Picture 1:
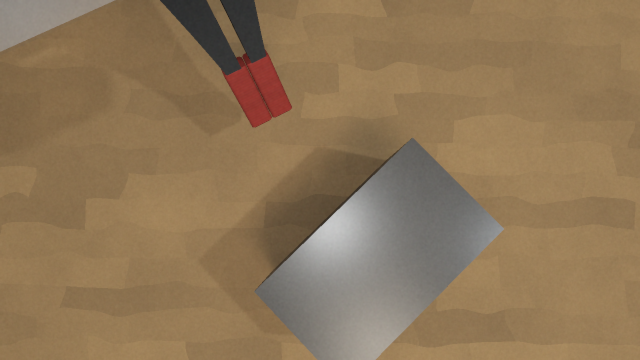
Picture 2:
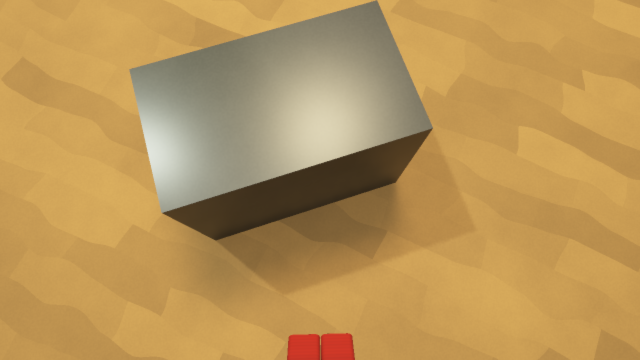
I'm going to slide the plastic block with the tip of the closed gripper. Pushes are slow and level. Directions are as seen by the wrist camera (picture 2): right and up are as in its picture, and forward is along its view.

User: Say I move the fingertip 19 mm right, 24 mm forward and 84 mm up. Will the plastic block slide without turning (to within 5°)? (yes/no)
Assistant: no
